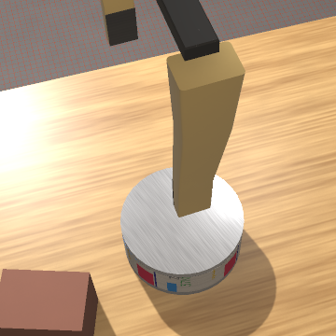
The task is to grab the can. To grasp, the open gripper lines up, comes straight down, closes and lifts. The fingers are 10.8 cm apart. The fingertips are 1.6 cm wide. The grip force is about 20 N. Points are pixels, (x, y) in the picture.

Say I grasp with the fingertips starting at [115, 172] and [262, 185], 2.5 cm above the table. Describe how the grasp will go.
It slips out as the fingers close.
